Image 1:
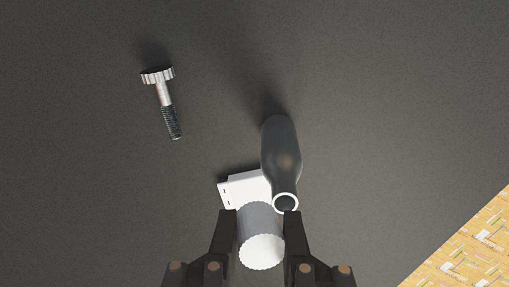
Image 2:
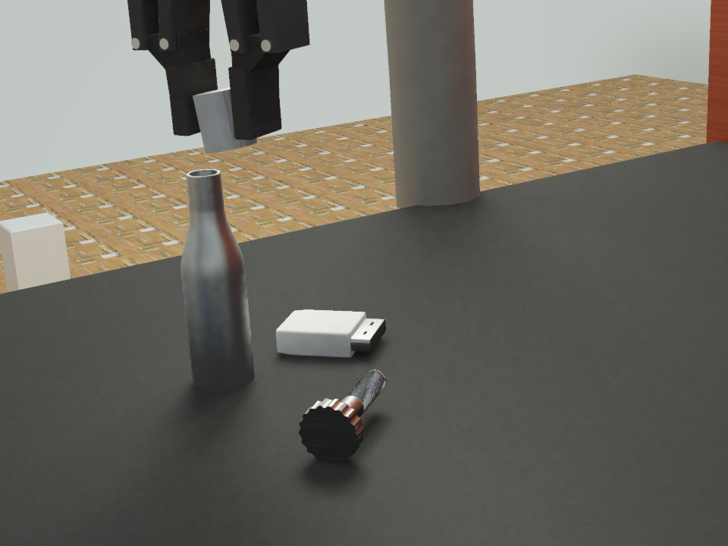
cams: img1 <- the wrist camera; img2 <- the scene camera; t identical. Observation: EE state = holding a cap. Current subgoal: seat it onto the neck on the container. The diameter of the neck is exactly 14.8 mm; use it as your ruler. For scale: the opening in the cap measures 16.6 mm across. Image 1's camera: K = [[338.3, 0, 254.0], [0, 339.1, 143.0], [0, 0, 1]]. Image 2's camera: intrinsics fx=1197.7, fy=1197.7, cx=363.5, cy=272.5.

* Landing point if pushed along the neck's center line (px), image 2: (233,175)
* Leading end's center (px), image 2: (231,147)
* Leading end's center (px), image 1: (255,217)
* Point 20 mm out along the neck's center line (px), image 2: (198,126)
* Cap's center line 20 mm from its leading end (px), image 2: (221,99)
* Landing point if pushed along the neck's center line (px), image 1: (256,203)
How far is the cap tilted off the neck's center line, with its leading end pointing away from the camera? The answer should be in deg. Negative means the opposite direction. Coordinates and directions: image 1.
-1
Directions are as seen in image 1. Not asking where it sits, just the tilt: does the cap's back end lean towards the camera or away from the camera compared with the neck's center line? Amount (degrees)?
Away, 1°
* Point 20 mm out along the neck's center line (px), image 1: (287,228)
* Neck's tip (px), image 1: (284,203)
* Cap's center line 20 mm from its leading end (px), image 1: (261,245)
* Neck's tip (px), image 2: (203,173)
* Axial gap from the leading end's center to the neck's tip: 11.9 mm
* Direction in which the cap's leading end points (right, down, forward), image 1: [-0.14, -0.46, 0.87]
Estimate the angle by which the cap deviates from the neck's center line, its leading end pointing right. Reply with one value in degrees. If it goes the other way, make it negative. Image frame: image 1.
-9
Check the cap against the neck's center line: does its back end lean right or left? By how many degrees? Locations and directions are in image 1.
Right, 9°
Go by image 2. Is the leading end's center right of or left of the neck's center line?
Right
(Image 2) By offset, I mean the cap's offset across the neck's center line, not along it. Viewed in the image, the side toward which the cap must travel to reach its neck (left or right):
Left
